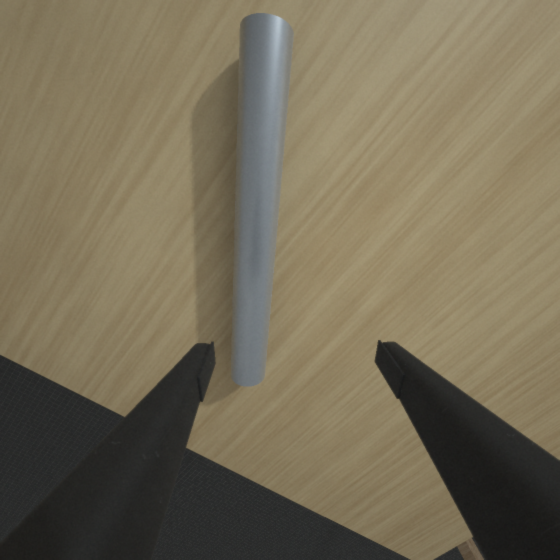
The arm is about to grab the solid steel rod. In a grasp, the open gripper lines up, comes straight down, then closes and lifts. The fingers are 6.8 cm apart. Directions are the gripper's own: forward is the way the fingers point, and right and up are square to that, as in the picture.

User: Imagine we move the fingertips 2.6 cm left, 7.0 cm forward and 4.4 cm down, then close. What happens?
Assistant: It swings in the fingers, since they grip too far from its center of mass.
